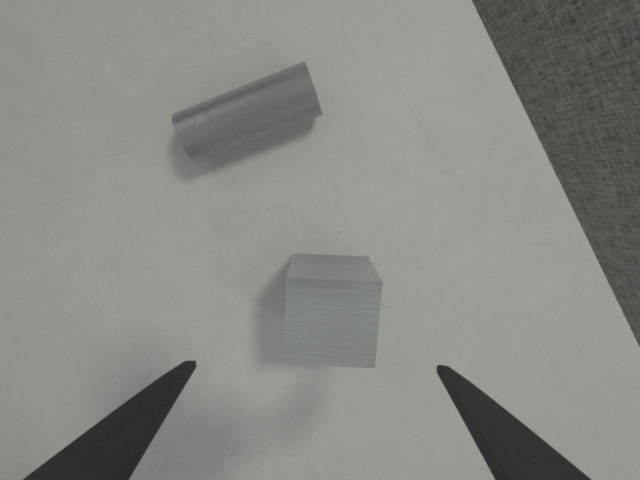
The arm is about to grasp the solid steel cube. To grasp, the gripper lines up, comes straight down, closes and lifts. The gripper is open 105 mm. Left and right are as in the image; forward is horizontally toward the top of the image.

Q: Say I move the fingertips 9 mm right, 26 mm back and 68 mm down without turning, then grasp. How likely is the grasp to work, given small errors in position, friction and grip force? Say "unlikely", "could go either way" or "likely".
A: could go either way

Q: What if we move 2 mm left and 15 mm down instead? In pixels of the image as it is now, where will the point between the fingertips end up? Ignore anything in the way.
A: (312, 347)

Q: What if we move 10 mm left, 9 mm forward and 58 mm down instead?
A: (301, 296)

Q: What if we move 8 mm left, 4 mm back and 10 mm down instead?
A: (299, 361)

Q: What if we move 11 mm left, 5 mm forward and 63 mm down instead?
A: (299, 298)

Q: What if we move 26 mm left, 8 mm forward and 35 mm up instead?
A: (234, 406)

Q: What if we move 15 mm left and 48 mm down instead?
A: (292, 316)

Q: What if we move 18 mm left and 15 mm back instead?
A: (276, 395)
